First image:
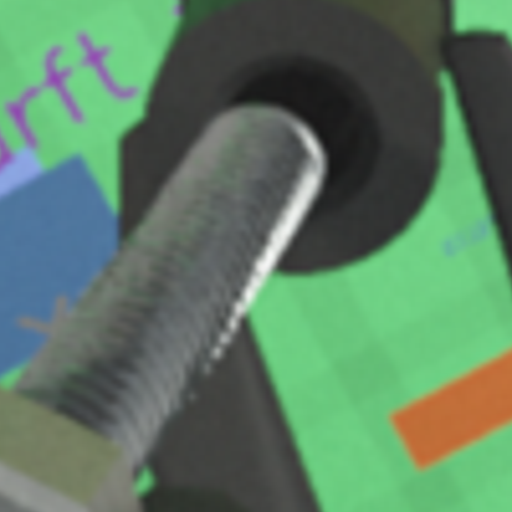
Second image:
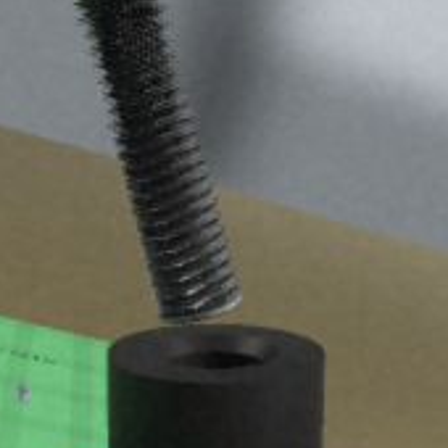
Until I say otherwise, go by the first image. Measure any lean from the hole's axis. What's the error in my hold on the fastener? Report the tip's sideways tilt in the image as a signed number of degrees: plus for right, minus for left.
11°
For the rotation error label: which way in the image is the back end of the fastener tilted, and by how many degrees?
Left, 11°
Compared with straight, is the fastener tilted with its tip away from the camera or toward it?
It's tilted with its tip toward the camera.
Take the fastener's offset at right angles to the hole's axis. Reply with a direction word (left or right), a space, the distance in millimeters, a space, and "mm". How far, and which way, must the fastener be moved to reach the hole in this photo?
right 2.0 mm
